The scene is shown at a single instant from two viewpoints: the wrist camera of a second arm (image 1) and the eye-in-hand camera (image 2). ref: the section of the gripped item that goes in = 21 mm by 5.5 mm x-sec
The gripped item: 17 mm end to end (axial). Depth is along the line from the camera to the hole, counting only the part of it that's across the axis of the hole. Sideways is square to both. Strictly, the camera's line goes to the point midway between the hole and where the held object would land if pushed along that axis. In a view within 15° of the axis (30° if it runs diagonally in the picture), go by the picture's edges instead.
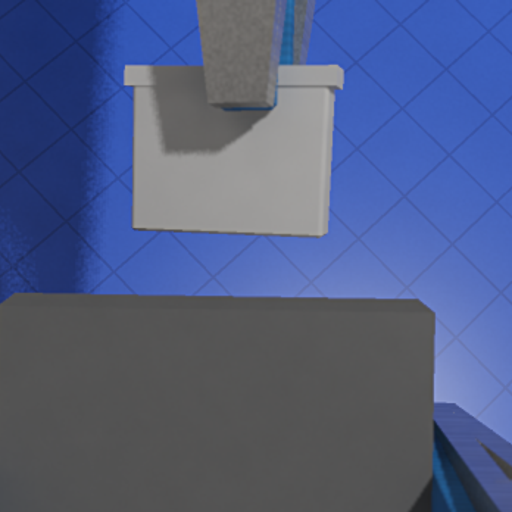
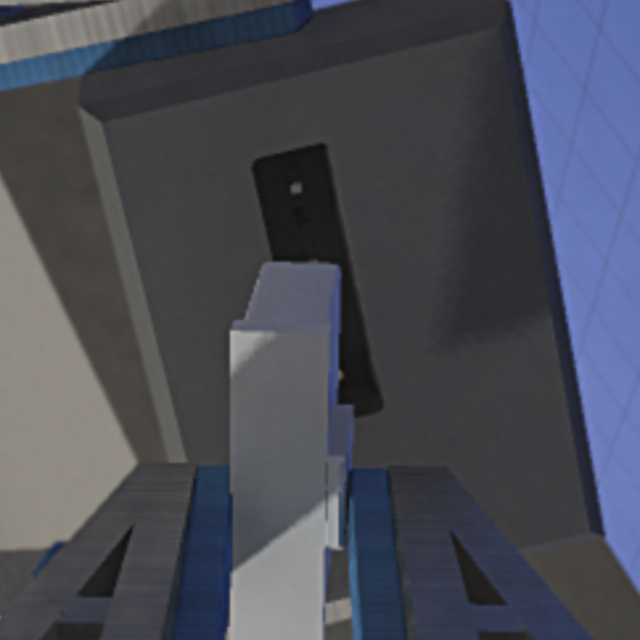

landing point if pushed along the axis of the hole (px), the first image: x=228, y=300
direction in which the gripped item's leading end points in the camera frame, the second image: [0.12, -0.34, 0.93]
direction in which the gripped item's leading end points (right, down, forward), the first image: [-0.02, 0.98, 0.19]
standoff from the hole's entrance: 7.4 mm

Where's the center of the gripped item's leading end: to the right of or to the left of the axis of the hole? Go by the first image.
right

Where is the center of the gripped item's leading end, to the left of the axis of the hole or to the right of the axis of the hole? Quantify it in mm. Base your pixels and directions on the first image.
5.7 mm right
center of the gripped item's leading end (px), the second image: x=299, y=401
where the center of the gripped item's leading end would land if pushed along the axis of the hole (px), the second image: x=289, y=370
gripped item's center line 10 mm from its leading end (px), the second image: x=287, y=456

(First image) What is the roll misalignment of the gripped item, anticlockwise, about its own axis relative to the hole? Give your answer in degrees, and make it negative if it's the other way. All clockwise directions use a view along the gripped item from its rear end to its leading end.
-13
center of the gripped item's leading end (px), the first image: x=229, y=232
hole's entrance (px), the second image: x=319, y=288

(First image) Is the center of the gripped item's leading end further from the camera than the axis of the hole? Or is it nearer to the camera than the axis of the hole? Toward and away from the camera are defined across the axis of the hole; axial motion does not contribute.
nearer

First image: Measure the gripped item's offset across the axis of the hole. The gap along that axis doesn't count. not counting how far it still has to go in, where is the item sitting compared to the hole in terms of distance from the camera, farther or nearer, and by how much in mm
nearer, 3.7 mm

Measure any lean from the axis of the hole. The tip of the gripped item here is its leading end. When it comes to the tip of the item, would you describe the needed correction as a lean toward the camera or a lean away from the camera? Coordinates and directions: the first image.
Toward

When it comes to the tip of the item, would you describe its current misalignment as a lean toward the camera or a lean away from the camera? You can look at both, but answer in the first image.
Away
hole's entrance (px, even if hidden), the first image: x=177, y=301
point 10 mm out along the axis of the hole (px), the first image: x=178, y=212
